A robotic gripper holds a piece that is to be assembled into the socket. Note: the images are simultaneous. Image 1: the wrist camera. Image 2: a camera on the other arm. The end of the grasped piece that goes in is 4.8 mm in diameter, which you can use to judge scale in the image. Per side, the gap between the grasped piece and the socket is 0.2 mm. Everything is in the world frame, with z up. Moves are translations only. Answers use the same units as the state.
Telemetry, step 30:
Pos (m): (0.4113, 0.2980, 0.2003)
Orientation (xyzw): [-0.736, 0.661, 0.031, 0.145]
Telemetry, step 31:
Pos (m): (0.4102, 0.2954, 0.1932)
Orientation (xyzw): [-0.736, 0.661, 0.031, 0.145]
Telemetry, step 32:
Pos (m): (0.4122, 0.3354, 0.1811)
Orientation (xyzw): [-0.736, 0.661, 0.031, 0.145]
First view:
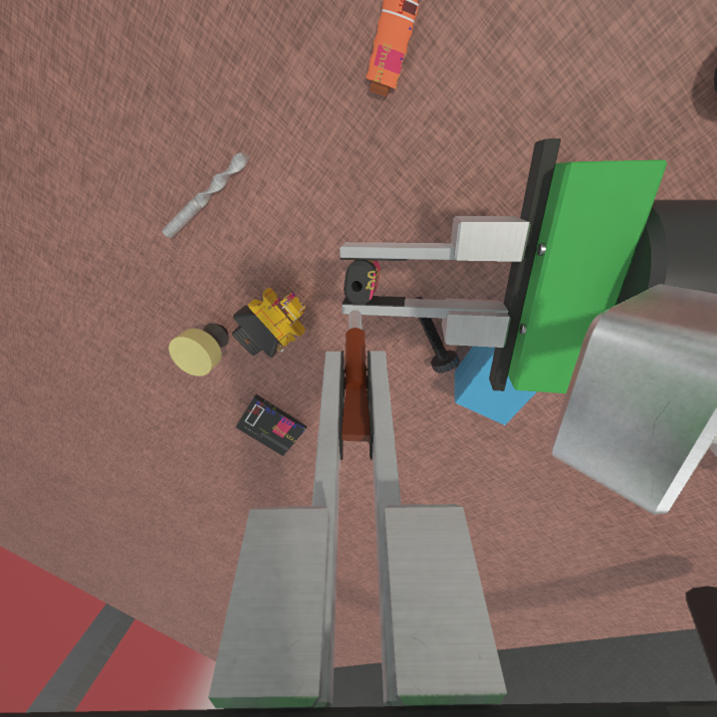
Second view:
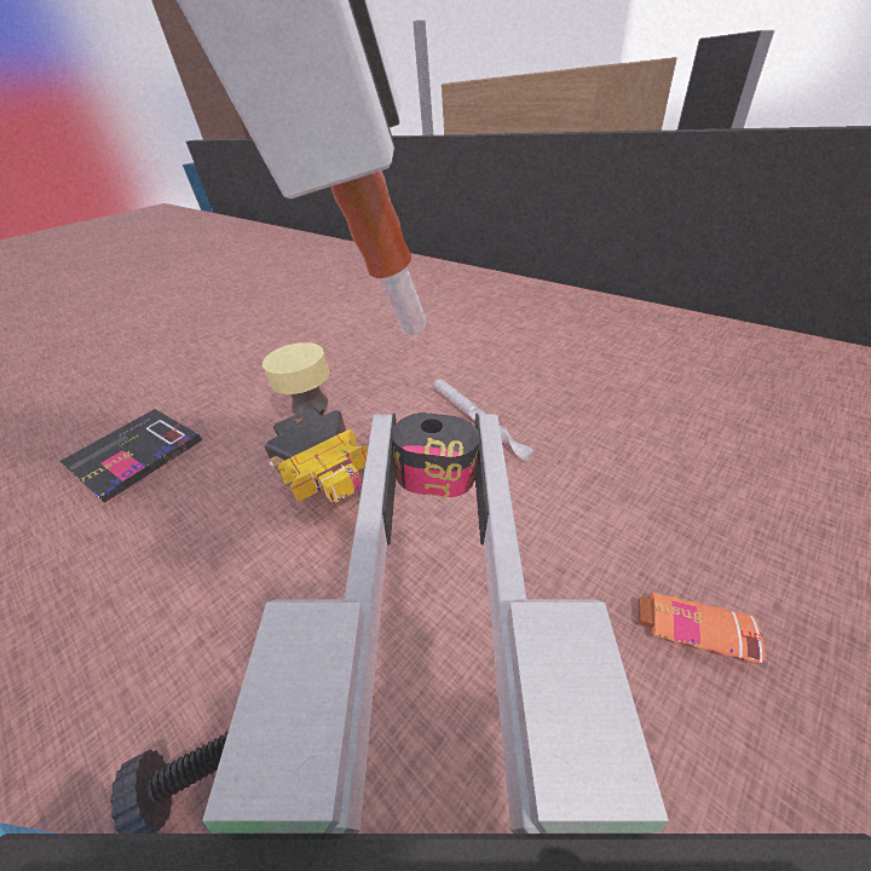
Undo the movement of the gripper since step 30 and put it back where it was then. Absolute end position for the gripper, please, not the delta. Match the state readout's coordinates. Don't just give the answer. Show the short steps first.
Now at (0.4122, 0.3354, 0.1811)
Move by (-0.0009, -0.0374, 0.0192)
x: 0.4122 - 0.0009 = 0.4113
y: 0.3354 - 0.0374 = 0.2980
z: 0.1811 + 0.0192 = 0.2003
Answer: (0.4113, 0.2980, 0.2003)

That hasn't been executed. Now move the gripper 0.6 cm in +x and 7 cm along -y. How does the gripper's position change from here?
(0.0060, -0.0700, 0.0000)
